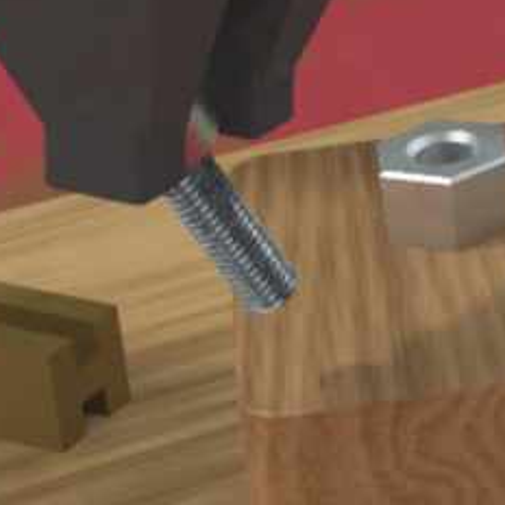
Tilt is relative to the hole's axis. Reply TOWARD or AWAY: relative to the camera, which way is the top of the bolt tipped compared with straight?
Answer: TOWARD
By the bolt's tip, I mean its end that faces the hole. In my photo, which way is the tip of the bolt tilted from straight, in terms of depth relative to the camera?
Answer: Away from the camera
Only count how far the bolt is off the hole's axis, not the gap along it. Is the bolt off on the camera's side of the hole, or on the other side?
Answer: the camera's side
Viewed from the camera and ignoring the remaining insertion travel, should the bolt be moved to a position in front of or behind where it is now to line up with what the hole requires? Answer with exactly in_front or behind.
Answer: behind
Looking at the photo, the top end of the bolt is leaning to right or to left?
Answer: left
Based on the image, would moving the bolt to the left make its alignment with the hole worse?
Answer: Yes
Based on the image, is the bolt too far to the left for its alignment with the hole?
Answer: Yes
